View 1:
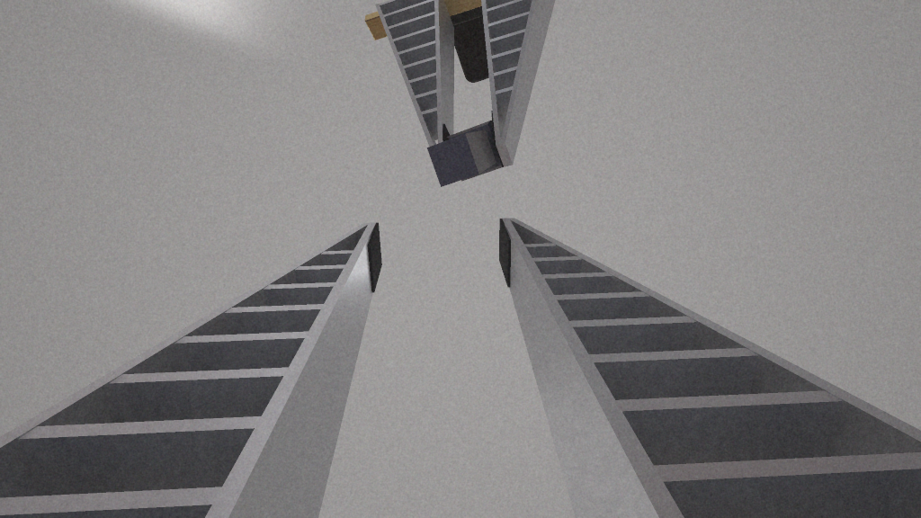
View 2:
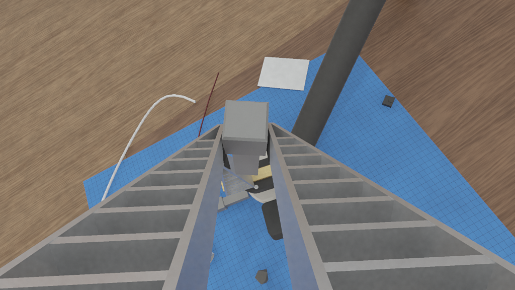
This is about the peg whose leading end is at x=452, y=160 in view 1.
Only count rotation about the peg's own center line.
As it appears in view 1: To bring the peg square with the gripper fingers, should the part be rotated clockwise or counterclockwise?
Clockwise
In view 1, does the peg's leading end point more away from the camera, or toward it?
Toward
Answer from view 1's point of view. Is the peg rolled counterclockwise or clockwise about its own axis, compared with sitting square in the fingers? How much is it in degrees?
Counterclockwise, 5 deg
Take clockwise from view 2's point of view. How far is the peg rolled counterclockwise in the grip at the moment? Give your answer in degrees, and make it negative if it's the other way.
-5
